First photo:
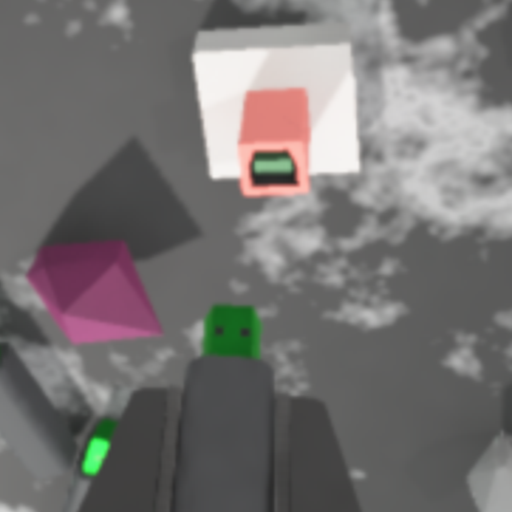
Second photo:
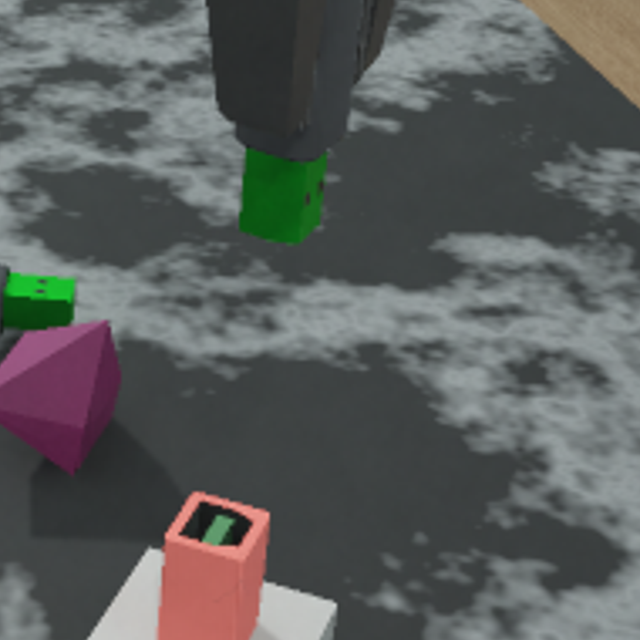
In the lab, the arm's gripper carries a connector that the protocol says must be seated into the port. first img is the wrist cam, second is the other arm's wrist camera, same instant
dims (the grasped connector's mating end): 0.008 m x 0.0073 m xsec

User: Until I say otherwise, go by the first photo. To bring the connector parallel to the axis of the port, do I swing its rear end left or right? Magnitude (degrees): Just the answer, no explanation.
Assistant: 3° left

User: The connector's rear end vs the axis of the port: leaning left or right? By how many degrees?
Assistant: 3° right

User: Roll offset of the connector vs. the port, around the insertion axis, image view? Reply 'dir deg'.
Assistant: cw 9

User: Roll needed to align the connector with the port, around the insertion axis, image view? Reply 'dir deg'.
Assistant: ccw 9

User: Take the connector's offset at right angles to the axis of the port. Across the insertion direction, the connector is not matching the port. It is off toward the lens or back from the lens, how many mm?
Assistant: Toward the lens, 2.5 mm.
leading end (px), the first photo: [232, 323]
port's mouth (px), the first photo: [272, 168]
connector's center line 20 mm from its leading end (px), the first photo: [226, 430]
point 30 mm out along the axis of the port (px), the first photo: [262, 282]
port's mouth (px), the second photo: [218, 525]
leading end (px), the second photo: [281, 226]
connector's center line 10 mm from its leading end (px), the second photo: [288, 151]
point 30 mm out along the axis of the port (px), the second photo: [238, 323]
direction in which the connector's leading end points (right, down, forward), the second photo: [-0.03, 0.86, 0.51]
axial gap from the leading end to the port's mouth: 42.4 mm
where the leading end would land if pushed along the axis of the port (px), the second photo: [249, 519]
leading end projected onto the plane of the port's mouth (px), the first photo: [253, 154]

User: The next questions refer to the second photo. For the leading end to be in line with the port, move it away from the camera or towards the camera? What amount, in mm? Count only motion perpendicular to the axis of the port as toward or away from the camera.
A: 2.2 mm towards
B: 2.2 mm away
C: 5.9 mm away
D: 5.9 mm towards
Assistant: A

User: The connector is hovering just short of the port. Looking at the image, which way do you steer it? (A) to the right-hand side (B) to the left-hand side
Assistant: B
